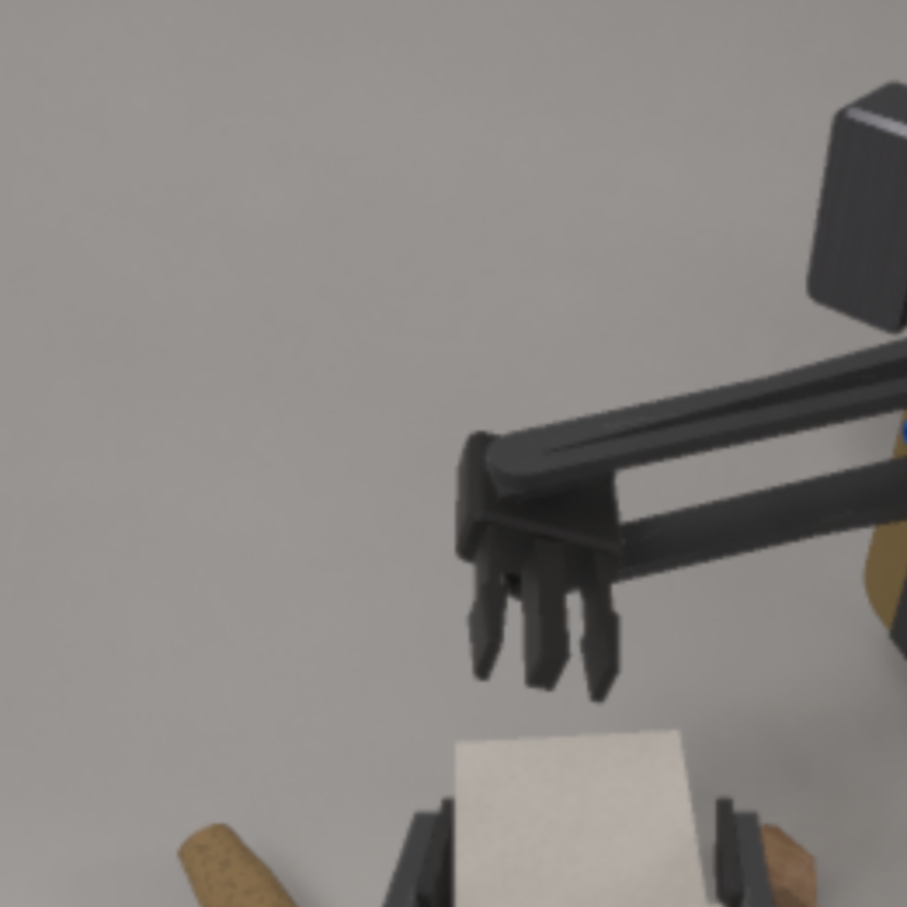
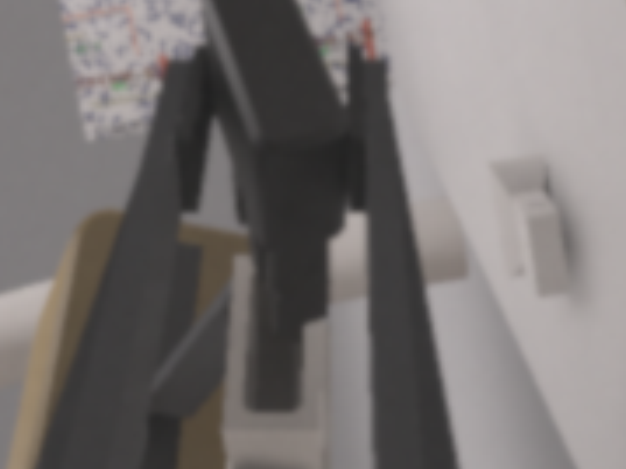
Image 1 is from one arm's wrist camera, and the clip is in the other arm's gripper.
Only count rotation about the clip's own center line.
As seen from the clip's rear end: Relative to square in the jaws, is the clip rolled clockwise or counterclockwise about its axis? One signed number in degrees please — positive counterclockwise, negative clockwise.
20
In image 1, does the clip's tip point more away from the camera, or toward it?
Toward
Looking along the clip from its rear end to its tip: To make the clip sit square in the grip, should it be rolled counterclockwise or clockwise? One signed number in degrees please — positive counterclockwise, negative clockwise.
-20
